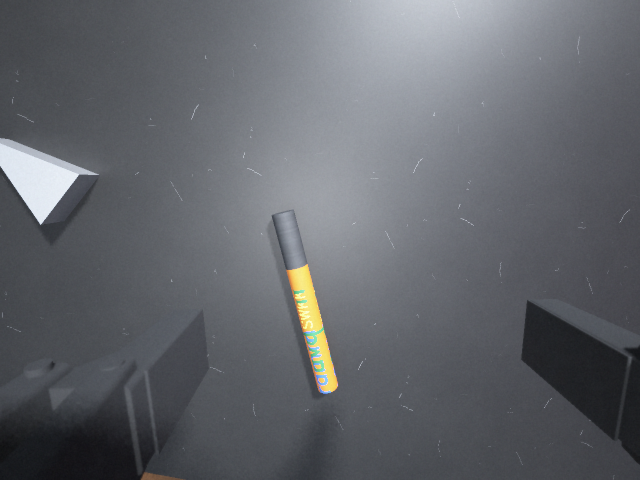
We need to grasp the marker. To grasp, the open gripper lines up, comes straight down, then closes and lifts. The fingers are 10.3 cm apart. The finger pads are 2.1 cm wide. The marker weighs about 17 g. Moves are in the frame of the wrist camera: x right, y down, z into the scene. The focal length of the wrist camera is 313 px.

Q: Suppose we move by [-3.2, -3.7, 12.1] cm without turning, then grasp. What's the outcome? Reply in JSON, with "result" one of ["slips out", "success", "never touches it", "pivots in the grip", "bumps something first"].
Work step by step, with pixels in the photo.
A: Open fingertips: [223, 233] and [368, 229]
Their height above the table: 0.8 cm
Way in: clear.
The fingers overlap it by 0.8 cm from their tips.
Width at the pads: 1.9 cm
Once gripped, the pads press on it head-on.
Weight: about 17 g
Center of mass: [306, 303], 5.6 cm horizontally from the middle of where it's gripped
The pads can hold that.
Answer: {"result": "success"}

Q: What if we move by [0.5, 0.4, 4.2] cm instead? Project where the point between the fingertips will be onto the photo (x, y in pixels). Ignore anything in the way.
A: [361, 316]

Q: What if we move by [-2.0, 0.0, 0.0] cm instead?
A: [304, 334]
